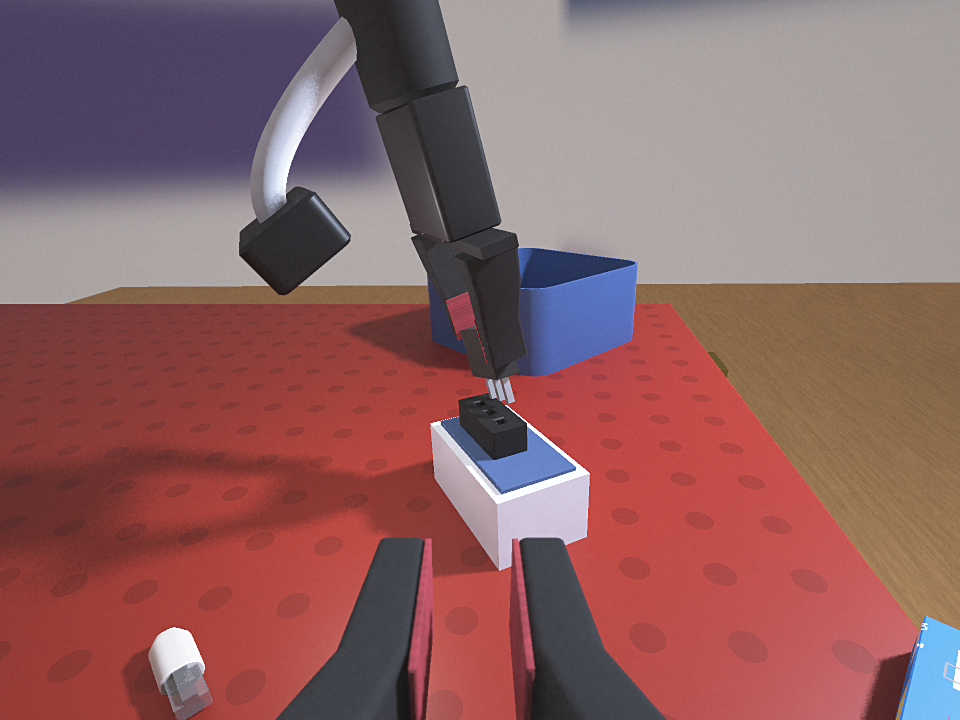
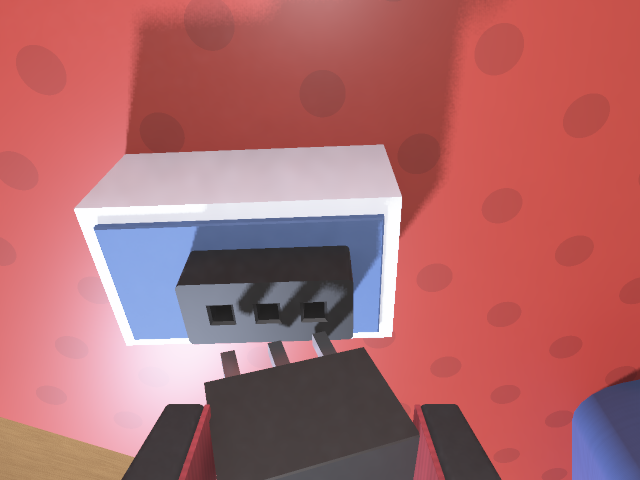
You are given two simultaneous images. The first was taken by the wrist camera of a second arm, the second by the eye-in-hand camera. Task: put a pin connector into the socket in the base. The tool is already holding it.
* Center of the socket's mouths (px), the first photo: [491, 411]
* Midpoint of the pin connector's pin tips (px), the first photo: [502, 399]
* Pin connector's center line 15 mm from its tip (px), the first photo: [494, 373]
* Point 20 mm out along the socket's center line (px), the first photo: [489, 377]
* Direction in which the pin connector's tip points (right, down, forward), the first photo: [0.27, 0.96, 0.12]
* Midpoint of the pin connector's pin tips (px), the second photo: [274, 347]
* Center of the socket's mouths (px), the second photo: [267, 313]
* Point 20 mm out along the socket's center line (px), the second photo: [259, 374]
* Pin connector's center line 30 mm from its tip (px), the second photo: [308, 437]
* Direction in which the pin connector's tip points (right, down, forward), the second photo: [-0.31, -0.42, 0.85]
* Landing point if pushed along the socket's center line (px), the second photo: [275, 334]
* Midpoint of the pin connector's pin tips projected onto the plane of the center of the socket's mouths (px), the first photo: [502, 407]
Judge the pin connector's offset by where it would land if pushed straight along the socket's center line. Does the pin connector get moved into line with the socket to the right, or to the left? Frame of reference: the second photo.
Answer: left
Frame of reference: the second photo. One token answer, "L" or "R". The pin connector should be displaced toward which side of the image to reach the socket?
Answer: L
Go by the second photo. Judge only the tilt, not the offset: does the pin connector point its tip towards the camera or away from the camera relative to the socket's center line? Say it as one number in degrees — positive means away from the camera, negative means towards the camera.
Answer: 10
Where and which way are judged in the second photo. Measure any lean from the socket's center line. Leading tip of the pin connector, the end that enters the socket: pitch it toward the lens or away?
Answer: Toward the lens
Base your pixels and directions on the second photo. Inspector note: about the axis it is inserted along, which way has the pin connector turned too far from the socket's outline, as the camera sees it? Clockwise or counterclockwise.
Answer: clockwise
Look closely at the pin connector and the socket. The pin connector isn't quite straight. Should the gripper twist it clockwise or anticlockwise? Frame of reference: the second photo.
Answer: anticlockwise
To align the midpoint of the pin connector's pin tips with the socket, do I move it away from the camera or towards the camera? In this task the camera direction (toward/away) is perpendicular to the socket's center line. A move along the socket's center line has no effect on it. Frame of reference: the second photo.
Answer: Towards
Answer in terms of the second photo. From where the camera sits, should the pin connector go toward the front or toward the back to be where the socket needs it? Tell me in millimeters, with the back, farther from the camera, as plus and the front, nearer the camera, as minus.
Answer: -7.2 mm
